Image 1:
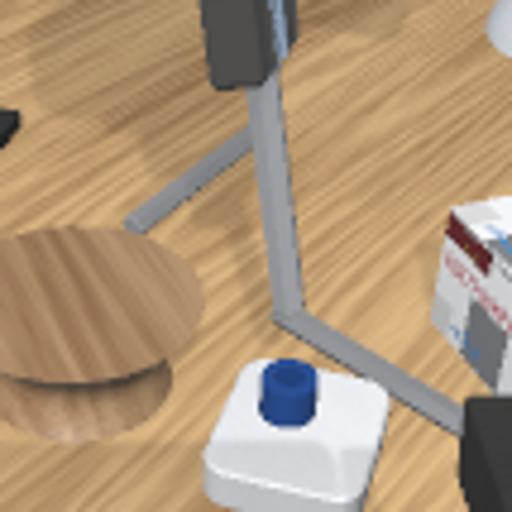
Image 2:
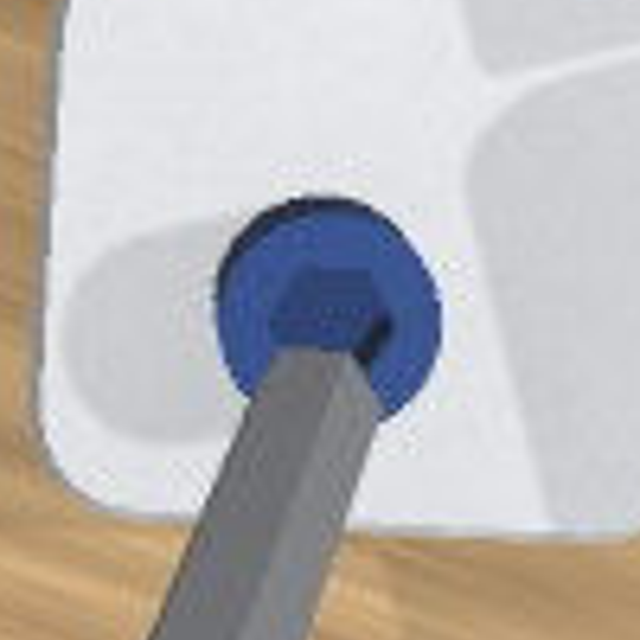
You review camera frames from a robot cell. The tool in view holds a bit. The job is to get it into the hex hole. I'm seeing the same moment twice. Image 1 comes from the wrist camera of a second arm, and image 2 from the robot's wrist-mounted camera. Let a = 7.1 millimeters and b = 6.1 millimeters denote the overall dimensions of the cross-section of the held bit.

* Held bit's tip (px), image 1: (289, 311)
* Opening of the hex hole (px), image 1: (290, 377)
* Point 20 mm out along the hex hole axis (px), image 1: (297, 302)
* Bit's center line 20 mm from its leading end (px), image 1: (279, 220)
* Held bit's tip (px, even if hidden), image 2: (316, 402)
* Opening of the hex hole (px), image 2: (330, 325)
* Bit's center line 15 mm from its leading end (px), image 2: (270, 523)
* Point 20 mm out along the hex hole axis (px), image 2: (357, 383)
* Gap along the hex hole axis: 16 mm
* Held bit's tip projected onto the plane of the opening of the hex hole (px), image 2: (298, 354)
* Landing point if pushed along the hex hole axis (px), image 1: (284, 370)
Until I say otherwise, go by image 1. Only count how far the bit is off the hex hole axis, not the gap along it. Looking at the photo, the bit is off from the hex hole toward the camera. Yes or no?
No
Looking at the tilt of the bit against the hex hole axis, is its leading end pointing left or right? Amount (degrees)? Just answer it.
11° right
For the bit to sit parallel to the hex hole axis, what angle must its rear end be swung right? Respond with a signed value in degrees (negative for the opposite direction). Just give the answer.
11
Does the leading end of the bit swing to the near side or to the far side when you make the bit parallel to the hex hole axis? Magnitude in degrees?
14° to the far side
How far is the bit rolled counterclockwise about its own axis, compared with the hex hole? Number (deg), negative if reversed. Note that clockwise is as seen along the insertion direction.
5
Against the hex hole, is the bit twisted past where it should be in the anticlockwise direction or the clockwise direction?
anticlockwise
